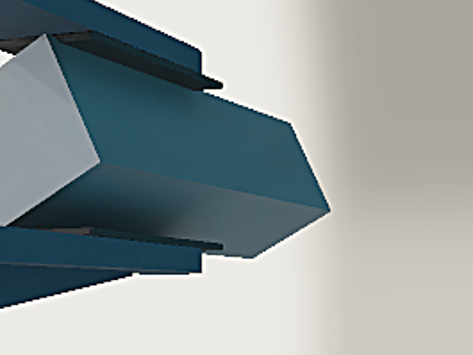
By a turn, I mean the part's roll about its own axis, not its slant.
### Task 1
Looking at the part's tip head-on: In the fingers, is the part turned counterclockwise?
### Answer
No
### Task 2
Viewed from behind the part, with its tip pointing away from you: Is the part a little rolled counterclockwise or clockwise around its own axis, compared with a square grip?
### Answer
Counterclockwise
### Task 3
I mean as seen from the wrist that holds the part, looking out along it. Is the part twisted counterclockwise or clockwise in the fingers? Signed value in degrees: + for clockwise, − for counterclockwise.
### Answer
-27
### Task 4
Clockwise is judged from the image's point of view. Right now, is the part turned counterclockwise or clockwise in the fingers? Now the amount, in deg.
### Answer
Counterclockwise, 27°
